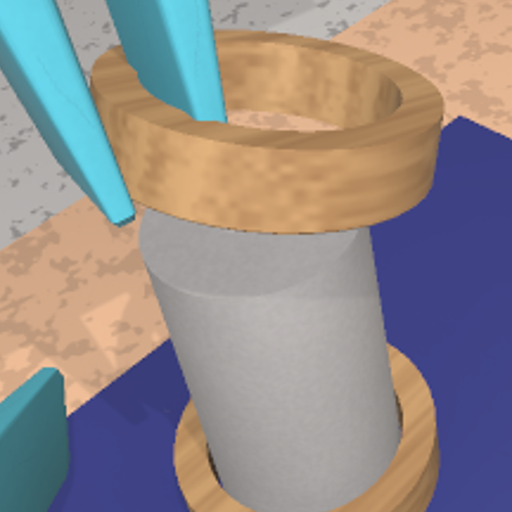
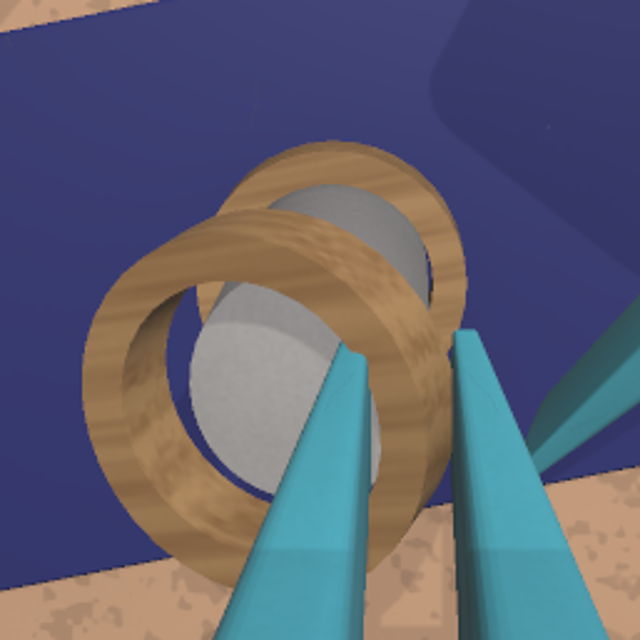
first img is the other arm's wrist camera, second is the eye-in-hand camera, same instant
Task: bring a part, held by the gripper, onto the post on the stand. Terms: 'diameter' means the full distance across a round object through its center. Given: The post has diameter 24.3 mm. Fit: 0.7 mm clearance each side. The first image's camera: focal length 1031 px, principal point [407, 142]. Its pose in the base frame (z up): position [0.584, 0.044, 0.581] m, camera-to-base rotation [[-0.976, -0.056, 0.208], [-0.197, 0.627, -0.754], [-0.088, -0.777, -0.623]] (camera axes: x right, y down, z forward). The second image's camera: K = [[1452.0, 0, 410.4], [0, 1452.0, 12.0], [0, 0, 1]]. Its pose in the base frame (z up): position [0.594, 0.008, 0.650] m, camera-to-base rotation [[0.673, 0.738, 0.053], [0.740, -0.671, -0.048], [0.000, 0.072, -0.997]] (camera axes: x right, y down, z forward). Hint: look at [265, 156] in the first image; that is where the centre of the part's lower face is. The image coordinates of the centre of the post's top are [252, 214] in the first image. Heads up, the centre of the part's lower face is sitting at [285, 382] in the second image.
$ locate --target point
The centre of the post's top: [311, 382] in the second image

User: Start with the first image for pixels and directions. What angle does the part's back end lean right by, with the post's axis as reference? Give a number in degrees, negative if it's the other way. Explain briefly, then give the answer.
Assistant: Leading end at [265, 156]
10 mm back along its center line: [274, 62]
If it were straight, that would be at [246, 75]
The difference has a component of 30.4 px right
At about 10.52 px/mm, that's 30.4 / 10.52 = 2.9 mm
Its back end leans asin(2.9 / 10) = 17° that way, so its leading end points left
Answer: 17
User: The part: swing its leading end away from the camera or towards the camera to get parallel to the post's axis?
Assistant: Away
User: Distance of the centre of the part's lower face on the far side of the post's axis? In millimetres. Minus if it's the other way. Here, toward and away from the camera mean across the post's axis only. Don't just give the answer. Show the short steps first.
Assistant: The first image: leading end at [265, 156], post at [252, 214]
The second image: leading end at [285, 382], post at [311, 382]
Let g be the gap along the axis, d the offset away from the first image's camera, and s the offset to the right in the first image
s ≈ 2.7 mm
In the first image it looks 5.3 mm out along the axis: 0.76 g + 0.66 d - 0.01 s = 5.3
In the second image it looks 0.5 mm out along the axis: 0.32 g + 0.93 d - 0.15 s = 0.5
Solving: g = 8.8 mm, d = -2.1 mm
Answer: -2.1
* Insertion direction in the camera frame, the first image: [0.09, 0.78, 0.62]
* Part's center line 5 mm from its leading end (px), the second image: [261, 404]
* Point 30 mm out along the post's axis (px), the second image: [285, 505]
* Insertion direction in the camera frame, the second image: [0.00, -0.07, 1.00]
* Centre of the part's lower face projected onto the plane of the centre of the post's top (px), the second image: [293, 353]
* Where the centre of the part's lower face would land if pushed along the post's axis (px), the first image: [280, 221]
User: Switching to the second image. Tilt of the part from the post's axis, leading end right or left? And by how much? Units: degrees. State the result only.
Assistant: 19° right
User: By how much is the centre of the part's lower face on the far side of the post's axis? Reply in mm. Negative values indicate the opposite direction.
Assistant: -2.5
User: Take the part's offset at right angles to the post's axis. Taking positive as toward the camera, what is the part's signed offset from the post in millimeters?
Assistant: +2.5 mm
